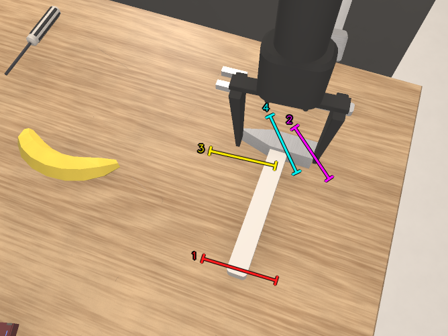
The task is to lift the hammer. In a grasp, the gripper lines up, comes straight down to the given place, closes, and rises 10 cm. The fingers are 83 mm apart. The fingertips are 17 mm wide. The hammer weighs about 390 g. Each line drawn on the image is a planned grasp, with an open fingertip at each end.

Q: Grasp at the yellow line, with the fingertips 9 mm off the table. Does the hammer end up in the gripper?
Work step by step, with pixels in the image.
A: Open fingertips: [210, 150] and [275, 165]
Way in: a finger hits the hammer at [279, 157].
Answer: No
